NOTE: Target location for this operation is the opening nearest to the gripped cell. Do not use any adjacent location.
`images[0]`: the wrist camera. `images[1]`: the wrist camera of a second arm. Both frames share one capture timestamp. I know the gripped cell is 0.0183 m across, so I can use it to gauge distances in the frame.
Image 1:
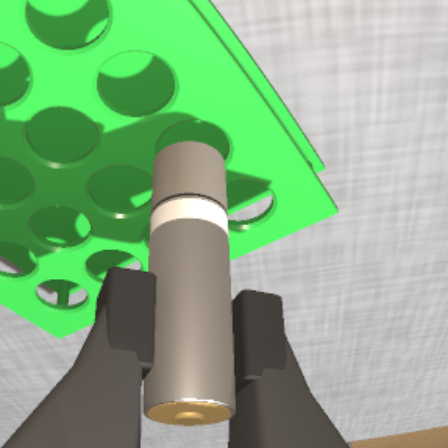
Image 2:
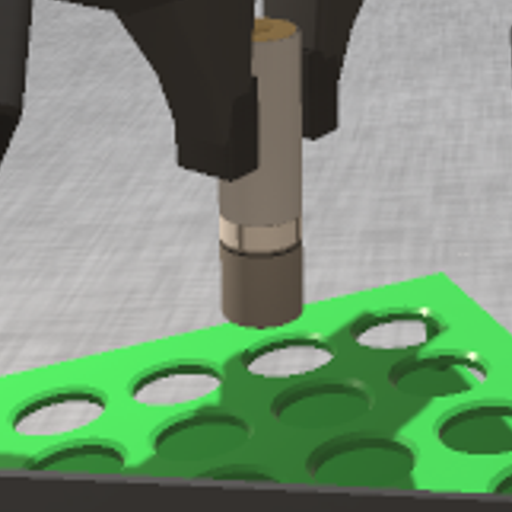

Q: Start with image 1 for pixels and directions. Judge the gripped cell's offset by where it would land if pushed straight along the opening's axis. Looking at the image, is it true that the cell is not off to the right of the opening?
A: Yes

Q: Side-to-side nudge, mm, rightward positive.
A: 1.6 mm

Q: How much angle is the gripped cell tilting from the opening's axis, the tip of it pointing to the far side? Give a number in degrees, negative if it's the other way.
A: -7

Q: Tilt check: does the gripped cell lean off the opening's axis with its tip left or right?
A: Right

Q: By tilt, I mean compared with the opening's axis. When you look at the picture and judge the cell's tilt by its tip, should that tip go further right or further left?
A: The tip should go further left.

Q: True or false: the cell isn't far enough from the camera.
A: True

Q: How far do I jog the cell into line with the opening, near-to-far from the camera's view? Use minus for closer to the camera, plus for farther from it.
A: +4.3 mm
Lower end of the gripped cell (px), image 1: (189, 165)
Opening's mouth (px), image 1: (194, 151)
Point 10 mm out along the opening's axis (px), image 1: (195, 174)
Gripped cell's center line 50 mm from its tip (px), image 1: (189, 345)
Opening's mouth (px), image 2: (288, 353)
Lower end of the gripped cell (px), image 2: (262, 310)
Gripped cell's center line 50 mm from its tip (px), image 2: (258, 96)
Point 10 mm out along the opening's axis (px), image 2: (283, 311)
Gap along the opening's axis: 11.0 mm
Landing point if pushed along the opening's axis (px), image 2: (268, 356)
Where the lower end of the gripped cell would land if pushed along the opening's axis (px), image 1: (187, 139)
